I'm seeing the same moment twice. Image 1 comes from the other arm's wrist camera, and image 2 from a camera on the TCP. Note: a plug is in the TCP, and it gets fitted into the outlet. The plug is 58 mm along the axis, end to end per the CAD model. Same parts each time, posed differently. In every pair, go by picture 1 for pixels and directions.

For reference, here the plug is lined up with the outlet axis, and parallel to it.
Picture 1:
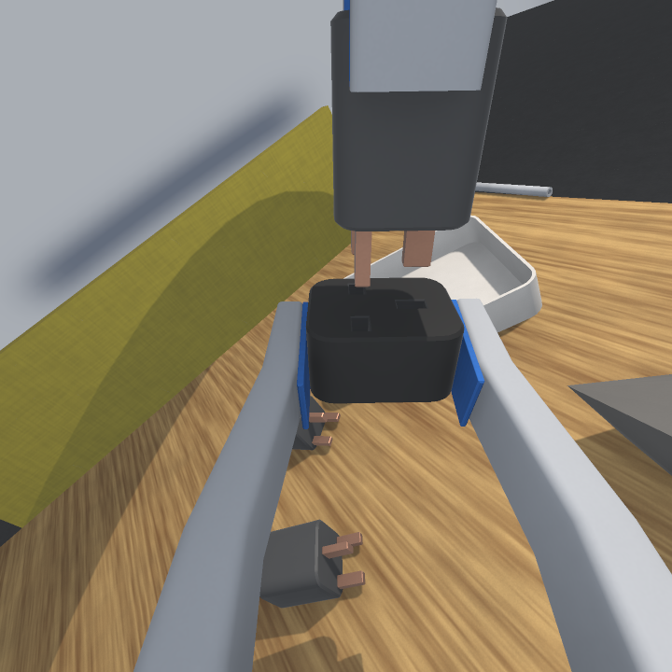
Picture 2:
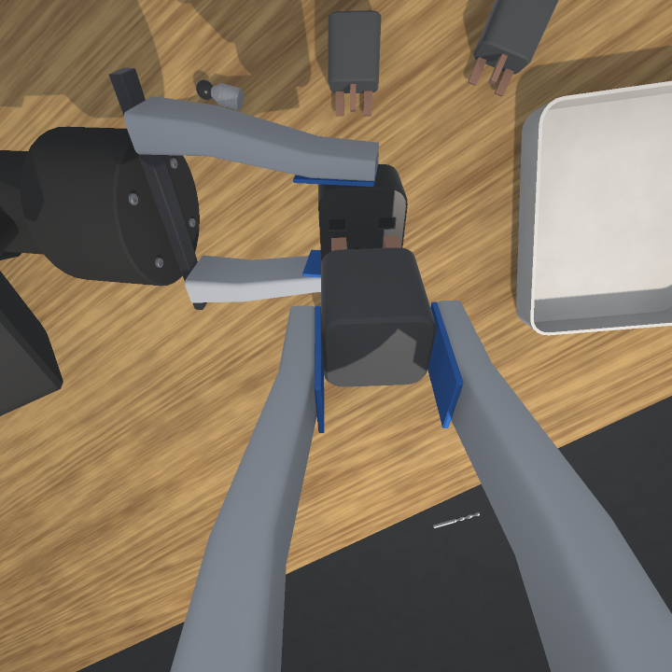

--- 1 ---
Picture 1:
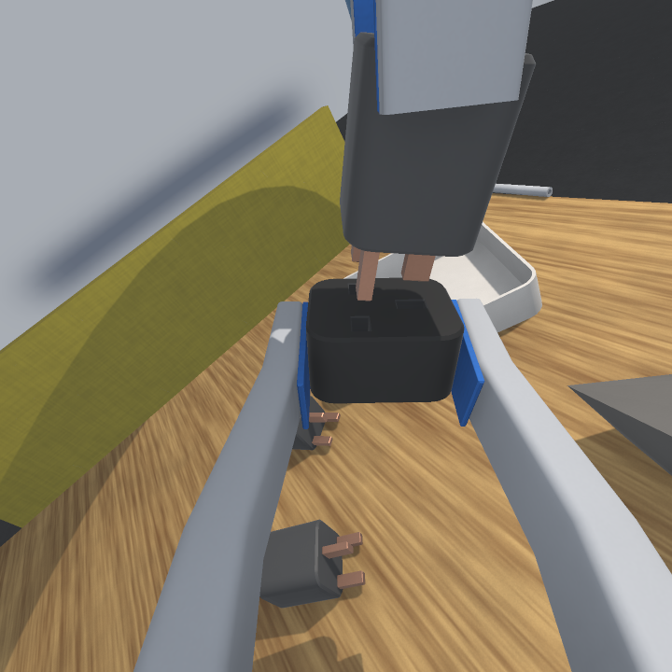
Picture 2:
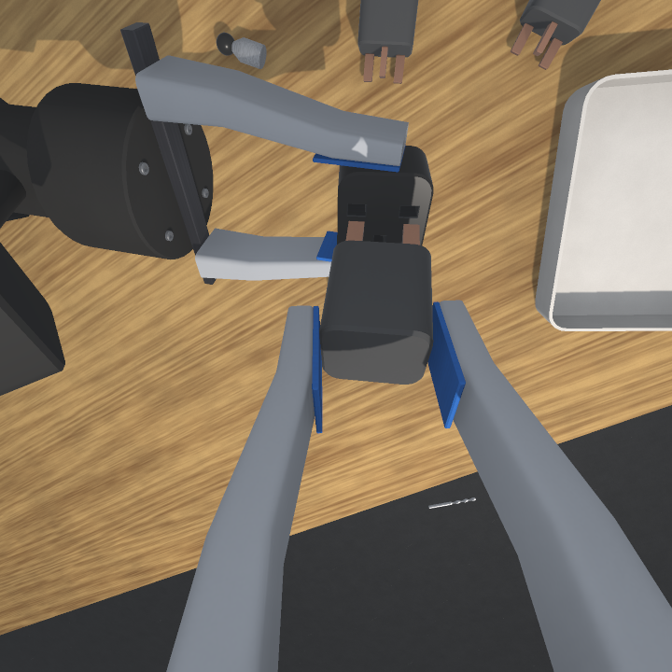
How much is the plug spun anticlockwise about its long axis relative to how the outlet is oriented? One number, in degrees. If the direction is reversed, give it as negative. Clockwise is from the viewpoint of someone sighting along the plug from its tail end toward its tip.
1.7

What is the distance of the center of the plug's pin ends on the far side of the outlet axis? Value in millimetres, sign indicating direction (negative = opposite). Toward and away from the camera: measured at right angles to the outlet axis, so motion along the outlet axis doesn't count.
0.3

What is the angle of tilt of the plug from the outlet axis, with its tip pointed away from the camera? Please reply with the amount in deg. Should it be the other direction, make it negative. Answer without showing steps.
3.6
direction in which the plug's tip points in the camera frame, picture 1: [-0.08, 0.77, 0.64]
